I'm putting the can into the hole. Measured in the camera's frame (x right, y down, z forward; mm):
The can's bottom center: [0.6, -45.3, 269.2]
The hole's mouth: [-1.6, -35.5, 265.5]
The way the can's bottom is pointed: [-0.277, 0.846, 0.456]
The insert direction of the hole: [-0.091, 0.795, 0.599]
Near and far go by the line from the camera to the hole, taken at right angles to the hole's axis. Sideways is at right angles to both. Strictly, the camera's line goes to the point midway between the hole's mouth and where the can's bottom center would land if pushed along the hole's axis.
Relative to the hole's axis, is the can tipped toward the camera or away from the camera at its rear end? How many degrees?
away, 9°
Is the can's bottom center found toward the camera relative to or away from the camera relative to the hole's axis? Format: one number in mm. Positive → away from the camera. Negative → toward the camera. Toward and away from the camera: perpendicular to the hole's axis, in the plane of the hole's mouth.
9
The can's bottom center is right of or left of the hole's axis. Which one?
right
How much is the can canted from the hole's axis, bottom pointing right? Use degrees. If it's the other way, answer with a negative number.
-10
